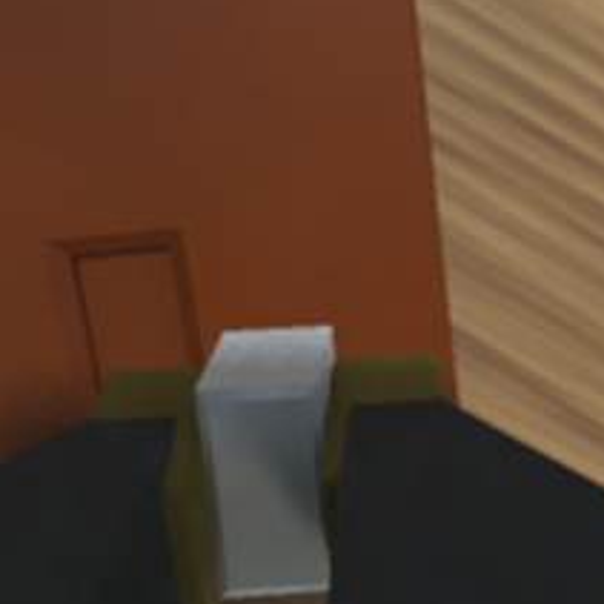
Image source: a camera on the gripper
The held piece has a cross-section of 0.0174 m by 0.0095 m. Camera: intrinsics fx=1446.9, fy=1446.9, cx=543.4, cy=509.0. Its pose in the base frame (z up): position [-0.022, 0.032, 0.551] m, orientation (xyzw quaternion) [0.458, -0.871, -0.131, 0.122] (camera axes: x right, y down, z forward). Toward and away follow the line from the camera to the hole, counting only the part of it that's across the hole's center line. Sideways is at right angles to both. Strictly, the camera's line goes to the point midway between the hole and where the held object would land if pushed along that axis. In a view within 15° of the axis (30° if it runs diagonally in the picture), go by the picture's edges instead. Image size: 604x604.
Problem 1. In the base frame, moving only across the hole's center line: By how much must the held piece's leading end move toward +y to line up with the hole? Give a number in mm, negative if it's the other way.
13.3
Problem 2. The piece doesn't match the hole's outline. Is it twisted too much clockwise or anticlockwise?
clockwise
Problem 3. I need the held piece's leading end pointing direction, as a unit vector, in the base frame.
[0.00, 0.00, -1.00]
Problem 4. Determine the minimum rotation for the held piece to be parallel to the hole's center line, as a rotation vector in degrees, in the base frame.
[0, 0, 0]
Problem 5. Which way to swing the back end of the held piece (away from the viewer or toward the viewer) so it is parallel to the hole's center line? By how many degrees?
0°
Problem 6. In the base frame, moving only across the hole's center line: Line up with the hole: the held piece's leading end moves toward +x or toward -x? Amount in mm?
12.1 mm +x
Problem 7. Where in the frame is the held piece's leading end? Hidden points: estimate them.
(288, 419)
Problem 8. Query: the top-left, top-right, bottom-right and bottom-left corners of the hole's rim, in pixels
(65, 258), (165, 248), (194, 415), (99, 425)
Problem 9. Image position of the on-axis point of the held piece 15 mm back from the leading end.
(274, 470)
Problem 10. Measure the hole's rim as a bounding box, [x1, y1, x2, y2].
[65, 248, 194, 425]
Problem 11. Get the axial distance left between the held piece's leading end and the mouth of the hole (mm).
22.6
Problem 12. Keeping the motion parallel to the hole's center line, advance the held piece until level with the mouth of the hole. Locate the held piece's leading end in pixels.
(303, 360)
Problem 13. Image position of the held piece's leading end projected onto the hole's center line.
(88, 395)
